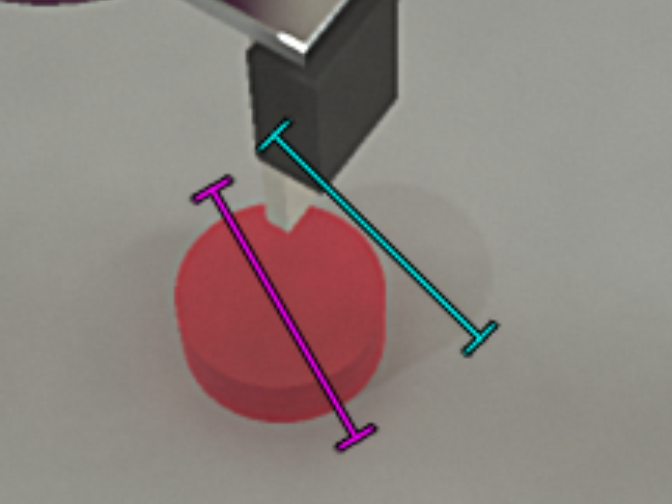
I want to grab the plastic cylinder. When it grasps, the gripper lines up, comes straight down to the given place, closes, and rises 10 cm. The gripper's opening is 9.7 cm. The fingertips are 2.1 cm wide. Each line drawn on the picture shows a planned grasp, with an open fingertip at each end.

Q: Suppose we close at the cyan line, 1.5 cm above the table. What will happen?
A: A finger catches its edge, and pushes it aside.
